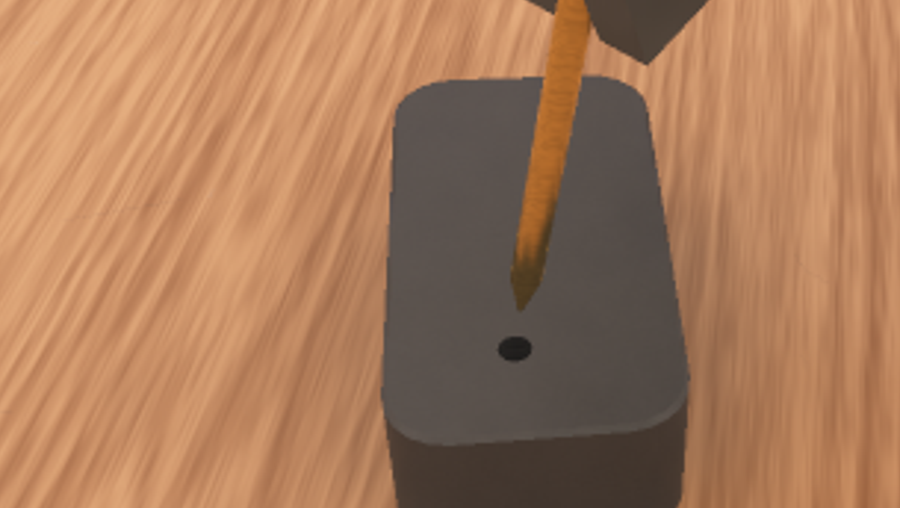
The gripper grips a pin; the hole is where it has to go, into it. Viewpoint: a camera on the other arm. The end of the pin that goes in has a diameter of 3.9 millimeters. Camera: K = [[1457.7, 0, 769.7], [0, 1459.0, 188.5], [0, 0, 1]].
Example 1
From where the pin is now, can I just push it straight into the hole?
Not yet. Swing the pin's upper end 9° to the left, pivoting on its tip. Move the pin 0.9 mm to the left and 0.7 mm away from the viewer. Then slide it straight in.

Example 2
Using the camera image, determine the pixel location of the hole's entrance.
(515, 348)

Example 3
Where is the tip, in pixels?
(520, 310)

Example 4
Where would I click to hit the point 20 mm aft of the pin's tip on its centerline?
(541, 191)

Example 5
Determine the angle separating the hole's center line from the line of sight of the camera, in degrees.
42

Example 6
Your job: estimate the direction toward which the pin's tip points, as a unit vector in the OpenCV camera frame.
[-0.23, 0.73, 0.64]

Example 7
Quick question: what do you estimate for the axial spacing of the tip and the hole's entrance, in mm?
7.7

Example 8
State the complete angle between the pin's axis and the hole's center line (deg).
9

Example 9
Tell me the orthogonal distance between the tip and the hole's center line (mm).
1.1
